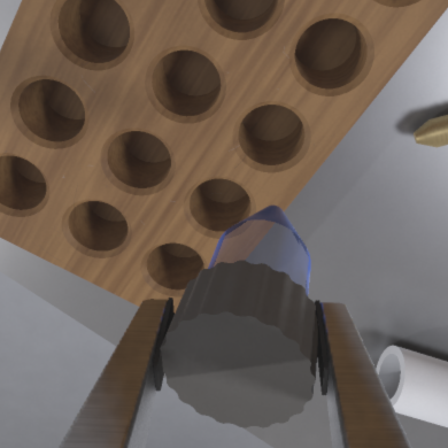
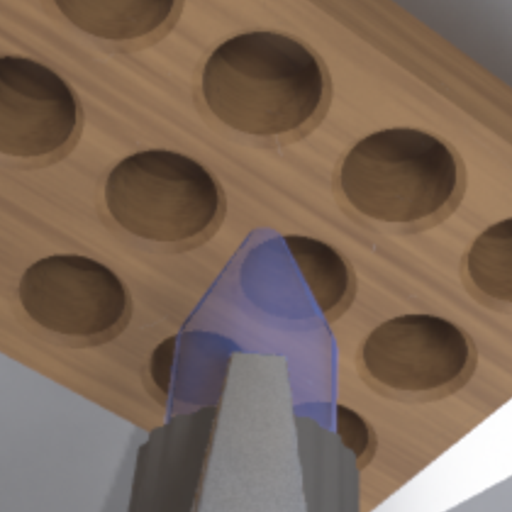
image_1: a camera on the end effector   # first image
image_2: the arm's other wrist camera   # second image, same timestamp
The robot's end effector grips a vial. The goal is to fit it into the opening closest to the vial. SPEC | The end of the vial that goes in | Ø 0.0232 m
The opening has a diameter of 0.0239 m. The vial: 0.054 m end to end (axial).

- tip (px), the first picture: (273, 214)
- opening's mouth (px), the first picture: (271, 138)
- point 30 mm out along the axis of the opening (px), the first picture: (272, 178)
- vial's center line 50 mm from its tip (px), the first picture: (239, 355)
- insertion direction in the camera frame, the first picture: [0.04, -0.43, 0.90]
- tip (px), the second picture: (264, 240)
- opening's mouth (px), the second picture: (261, 90)
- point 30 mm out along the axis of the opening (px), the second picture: (252, 181)
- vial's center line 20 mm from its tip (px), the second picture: (257, 343)
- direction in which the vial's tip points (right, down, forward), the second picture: [0.04, -0.61, 0.79]
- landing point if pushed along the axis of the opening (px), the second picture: (276, 91)
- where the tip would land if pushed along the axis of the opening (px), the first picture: (271, 145)
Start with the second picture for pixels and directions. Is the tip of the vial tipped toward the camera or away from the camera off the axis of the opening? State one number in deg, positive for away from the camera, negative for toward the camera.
-8.4
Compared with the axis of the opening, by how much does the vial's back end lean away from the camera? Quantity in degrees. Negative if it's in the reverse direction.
8.4
